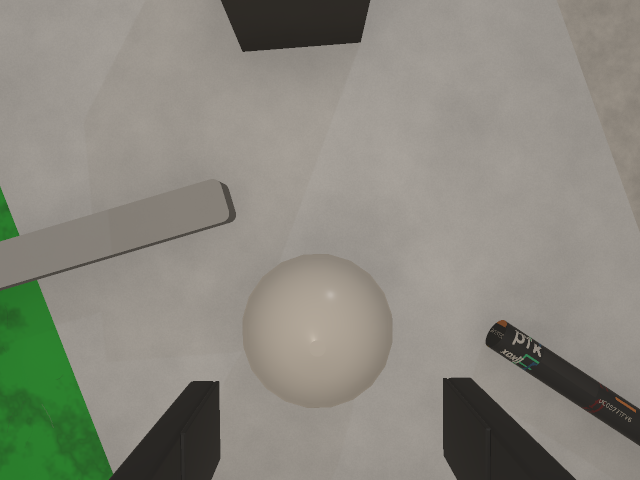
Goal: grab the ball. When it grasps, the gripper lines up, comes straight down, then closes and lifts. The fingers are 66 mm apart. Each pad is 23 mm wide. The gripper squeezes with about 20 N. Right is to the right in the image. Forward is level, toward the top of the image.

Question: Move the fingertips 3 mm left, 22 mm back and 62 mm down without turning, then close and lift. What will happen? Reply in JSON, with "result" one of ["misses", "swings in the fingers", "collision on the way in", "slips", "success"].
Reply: {"result": "slips"}
